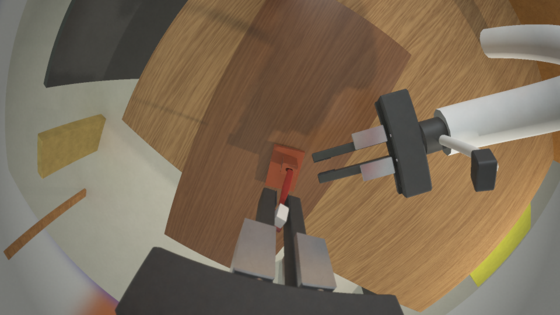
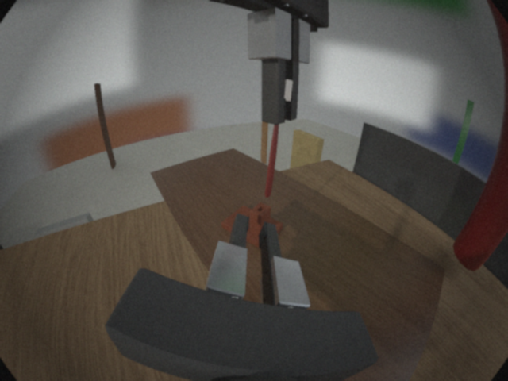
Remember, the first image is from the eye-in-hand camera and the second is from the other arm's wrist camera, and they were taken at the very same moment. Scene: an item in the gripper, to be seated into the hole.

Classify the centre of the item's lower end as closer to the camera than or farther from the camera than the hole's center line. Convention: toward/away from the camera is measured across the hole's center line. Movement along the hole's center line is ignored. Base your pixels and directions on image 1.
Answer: closer
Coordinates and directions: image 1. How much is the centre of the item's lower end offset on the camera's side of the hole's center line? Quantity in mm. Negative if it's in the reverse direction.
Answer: 8.6
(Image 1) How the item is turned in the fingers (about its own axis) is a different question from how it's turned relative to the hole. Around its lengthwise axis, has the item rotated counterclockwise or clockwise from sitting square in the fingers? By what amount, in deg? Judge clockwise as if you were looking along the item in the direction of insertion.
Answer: Unclear from this view: probably between 24° clockwise and 14° counterclockwise. A closer look or another angle would help.
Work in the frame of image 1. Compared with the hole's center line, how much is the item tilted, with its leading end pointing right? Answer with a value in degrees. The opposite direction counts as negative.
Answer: 6
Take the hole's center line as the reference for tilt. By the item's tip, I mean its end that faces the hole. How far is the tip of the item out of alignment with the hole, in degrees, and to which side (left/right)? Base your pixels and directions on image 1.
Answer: 6 degrees, right
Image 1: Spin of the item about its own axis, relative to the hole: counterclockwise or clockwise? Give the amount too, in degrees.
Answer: Unclear from this view: somewhere between 39° clockwise and 1° clockwise. I'd look again from closer, or from another side.
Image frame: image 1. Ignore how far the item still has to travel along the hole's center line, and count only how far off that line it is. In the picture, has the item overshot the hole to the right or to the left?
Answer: It has overshot to the right.
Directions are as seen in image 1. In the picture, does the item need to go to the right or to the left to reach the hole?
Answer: It needs to go to the left.
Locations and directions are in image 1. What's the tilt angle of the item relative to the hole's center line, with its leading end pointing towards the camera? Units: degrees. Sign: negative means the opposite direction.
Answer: -2
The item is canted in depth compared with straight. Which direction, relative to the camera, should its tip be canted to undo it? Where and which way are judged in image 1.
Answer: Toward the camera
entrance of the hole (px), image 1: (289, 170)
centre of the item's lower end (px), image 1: (290, 170)
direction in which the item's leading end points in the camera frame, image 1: [0.15, -0.31, 0.94]
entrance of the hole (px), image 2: (260, 208)
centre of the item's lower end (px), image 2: (267, 196)
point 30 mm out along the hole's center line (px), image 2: (261, 189)
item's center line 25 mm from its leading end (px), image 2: (270, 178)
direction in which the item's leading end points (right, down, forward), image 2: [-0.08, 0.88, 0.46]
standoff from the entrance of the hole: 22.9 mm
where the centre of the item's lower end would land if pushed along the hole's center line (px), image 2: (266, 211)
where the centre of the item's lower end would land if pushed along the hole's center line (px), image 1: (290, 164)
